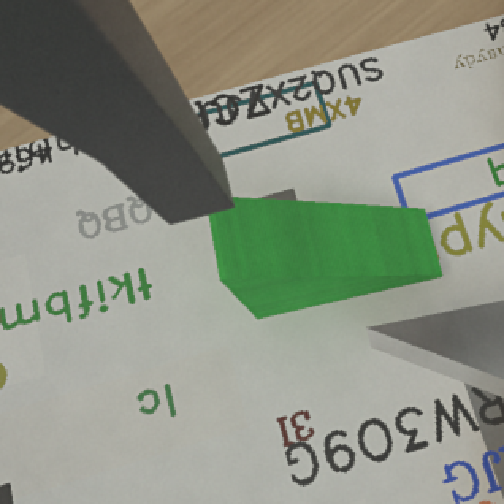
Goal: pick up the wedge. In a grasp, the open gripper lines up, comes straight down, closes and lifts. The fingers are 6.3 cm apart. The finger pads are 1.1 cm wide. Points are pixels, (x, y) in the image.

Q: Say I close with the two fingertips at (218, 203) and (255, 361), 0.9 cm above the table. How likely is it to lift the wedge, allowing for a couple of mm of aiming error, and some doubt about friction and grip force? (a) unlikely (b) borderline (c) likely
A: b
